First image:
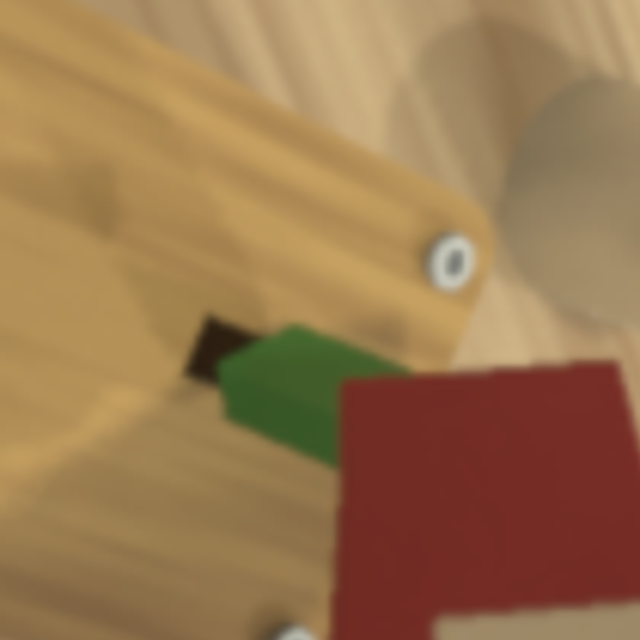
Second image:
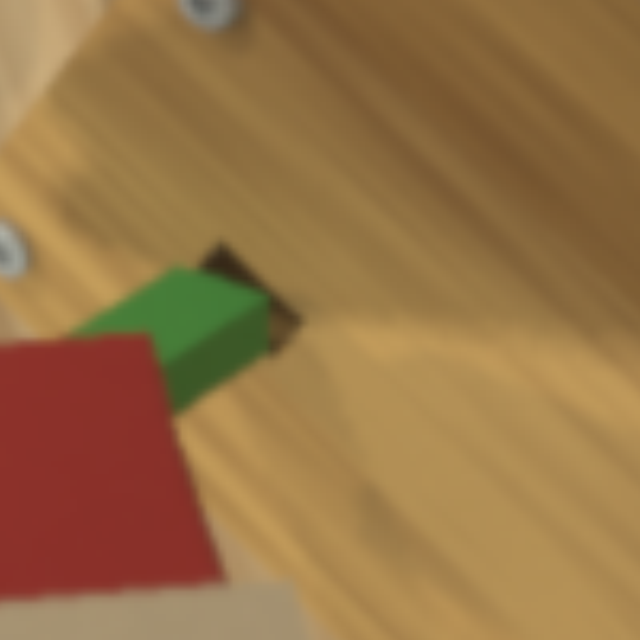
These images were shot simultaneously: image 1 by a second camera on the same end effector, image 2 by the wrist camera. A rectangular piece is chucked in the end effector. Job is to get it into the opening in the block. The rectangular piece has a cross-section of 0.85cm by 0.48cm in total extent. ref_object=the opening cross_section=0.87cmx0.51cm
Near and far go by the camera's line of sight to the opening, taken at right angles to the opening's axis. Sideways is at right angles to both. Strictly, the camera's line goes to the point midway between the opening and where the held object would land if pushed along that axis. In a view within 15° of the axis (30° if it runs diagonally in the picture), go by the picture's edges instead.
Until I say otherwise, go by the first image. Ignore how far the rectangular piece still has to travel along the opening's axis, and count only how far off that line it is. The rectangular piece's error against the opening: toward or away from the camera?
Away
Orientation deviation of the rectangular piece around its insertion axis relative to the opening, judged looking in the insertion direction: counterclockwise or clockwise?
counterclockwise
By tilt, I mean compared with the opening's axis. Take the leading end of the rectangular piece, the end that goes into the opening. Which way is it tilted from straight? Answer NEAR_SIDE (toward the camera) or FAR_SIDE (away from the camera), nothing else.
NEAR_SIDE
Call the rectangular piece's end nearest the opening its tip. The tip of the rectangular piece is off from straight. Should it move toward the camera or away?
away
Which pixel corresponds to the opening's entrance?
(234, 360)
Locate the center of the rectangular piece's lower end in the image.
(259, 370)
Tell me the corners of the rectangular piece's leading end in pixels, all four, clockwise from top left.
(217, 364), (295, 321), (300, 375), (223, 419)
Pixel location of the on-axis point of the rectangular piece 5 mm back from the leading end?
(303, 389)
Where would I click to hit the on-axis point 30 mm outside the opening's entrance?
(478, 472)
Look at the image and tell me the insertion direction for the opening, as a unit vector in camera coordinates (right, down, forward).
[-0.63, -0.09, 0.78]
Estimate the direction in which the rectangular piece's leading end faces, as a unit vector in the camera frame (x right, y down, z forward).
[-0.73, -0.14, 0.67]
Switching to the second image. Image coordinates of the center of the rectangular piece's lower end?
(223, 308)
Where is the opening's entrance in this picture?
(246, 300)
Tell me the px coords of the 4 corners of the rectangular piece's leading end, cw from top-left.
(177, 264), (267, 295), (269, 353), (180, 320)
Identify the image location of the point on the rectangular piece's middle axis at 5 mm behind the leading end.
(182, 335)
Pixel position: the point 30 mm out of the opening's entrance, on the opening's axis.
(31, 525)
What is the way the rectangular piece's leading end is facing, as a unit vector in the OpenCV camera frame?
[0.68, -0.25, 0.69]
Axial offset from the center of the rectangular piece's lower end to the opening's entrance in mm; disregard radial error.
2.3 mm
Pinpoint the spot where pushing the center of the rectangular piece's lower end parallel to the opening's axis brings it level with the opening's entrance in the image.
(238, 292)
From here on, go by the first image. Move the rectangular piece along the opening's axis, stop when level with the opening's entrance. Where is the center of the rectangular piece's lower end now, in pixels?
(242, 362)
